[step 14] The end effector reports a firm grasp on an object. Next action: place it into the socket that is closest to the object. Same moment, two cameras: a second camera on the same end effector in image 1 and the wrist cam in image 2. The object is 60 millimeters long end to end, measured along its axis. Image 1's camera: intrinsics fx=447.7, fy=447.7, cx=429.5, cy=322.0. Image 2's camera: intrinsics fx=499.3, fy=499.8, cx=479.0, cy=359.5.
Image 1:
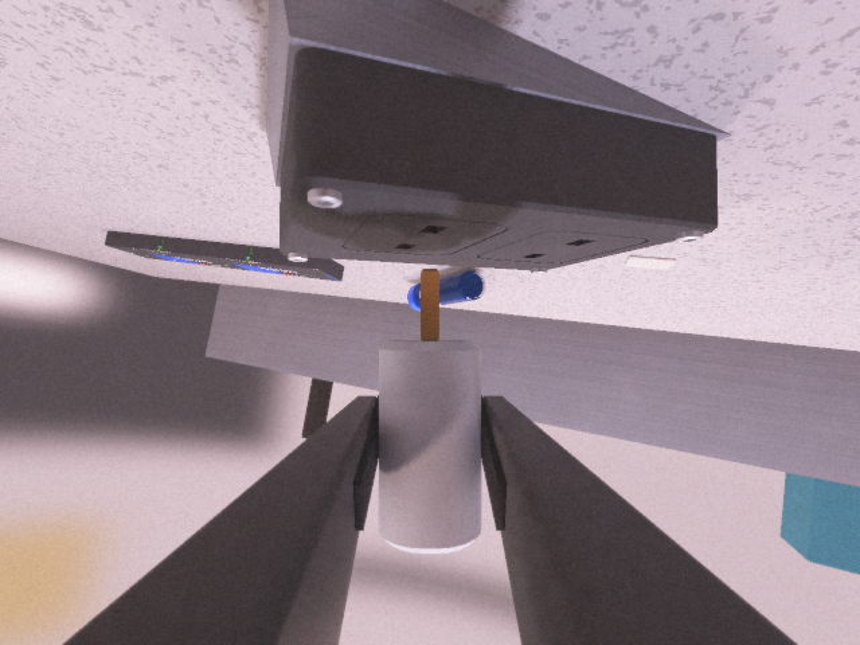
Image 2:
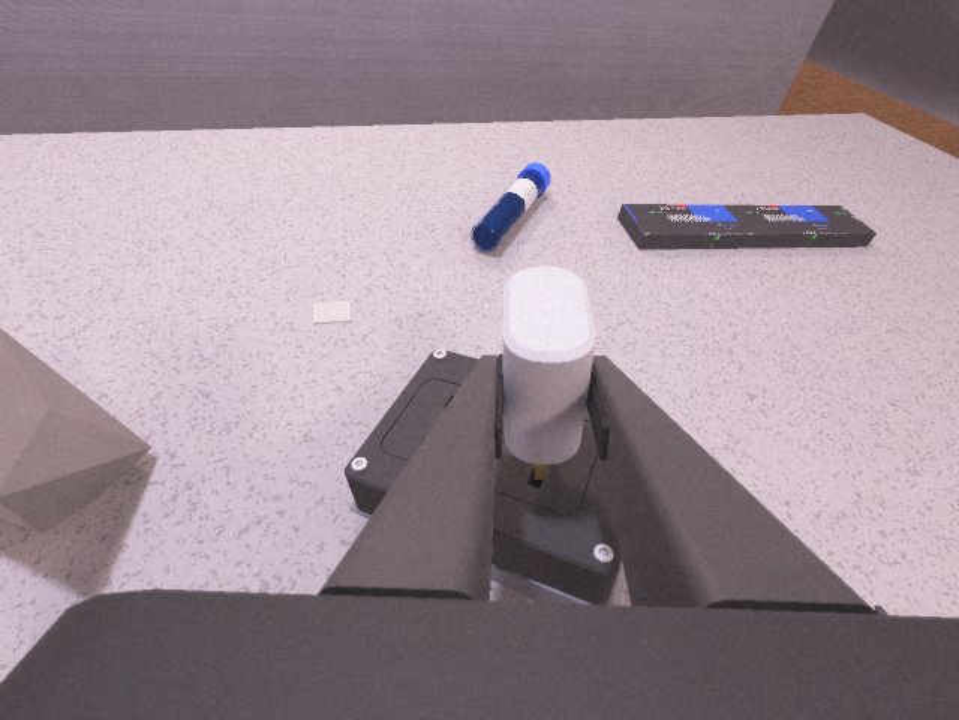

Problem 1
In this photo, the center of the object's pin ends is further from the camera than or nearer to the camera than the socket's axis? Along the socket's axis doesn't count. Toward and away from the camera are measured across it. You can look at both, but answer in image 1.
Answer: nearer
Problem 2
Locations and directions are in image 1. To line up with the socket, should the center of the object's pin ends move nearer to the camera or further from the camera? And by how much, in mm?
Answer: 4 mm further
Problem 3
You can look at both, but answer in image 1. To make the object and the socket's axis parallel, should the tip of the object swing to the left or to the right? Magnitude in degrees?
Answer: 0°
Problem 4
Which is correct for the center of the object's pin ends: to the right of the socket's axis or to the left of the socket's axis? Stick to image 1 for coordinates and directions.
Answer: right
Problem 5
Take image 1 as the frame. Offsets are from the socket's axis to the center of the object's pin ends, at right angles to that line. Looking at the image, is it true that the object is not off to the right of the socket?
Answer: No
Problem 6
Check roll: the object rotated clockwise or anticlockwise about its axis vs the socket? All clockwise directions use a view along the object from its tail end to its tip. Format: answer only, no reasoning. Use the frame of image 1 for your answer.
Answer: anticlockwise
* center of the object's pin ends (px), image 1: (430, 276)
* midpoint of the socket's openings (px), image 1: (417, 238)
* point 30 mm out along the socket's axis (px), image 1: (417, 353)
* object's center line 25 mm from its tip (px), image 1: (430, 376)
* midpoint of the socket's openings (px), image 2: (546, 454)
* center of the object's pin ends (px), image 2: (538, 446)
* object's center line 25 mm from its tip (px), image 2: (541, 395)
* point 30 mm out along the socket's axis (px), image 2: (550, 397)
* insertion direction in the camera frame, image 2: [0.04, 0.74, 0.67]
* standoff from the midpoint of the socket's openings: 11 mm
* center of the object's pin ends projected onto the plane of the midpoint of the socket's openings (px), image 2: (537, 464)
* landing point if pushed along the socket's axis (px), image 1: (430, 235)
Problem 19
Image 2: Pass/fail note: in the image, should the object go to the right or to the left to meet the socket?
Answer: To the right
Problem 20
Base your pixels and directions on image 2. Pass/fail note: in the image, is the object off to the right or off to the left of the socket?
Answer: Off to the left
